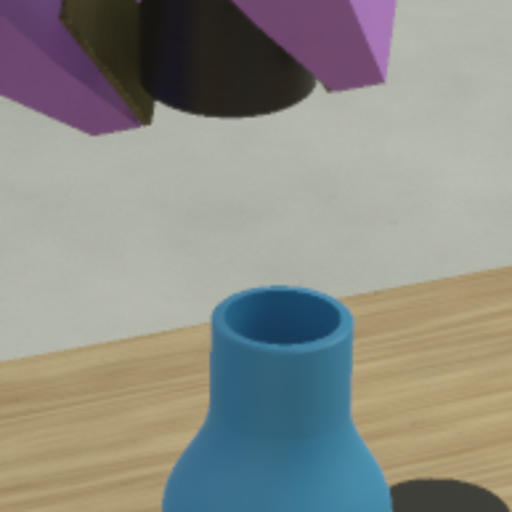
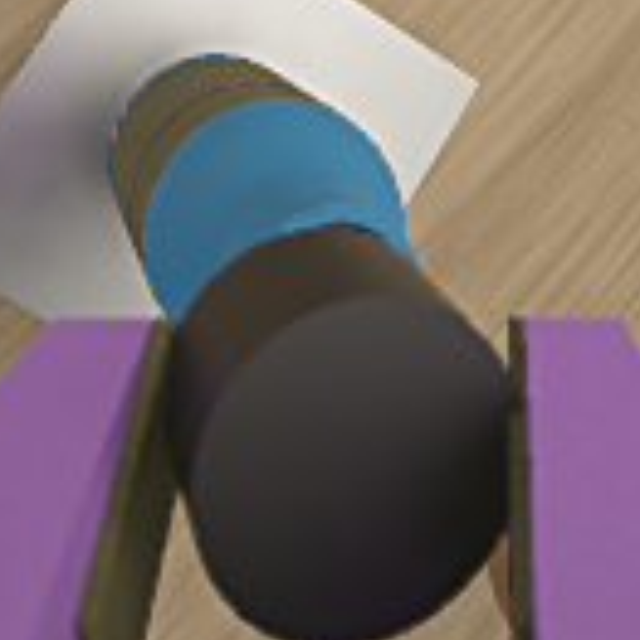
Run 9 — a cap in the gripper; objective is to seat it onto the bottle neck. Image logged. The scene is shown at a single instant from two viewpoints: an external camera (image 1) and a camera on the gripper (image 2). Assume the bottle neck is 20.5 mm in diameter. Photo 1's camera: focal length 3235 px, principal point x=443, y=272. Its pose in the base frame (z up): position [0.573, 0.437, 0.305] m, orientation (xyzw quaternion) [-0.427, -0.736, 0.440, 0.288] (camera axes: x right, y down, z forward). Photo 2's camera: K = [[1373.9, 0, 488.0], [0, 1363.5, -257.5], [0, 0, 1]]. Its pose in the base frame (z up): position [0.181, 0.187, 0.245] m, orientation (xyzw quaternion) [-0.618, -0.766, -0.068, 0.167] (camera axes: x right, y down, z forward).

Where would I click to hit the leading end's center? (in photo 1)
x=228, y=78
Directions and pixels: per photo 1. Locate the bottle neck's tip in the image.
x=282, y=317
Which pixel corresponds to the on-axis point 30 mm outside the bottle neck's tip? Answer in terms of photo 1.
x=288, y=124
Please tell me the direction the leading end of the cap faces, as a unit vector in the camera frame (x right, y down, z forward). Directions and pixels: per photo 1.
[-0.04, 0.87, 0.50]
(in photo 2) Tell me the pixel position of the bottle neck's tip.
x=334, y=300
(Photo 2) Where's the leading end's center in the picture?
x=309, y=375
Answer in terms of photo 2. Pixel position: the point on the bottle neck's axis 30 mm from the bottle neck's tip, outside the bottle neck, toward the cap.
x=413, y=393
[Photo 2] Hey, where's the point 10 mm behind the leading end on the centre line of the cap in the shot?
x=338, y=424
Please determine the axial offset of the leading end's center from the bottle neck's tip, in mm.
33.5 mm
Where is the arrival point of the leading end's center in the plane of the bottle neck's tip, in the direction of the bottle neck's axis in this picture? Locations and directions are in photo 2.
x=241, y=272
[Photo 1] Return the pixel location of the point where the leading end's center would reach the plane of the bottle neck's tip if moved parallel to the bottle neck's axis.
x=224, y=293
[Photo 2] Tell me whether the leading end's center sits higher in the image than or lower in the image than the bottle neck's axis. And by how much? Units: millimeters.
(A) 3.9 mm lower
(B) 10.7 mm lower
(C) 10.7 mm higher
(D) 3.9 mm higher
D
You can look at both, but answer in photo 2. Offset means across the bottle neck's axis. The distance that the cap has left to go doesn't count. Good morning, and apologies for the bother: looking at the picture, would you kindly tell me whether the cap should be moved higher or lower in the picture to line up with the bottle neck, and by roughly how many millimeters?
Lower, by 3.9 mm
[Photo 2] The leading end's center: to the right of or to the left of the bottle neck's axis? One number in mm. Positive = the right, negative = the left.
-10.3
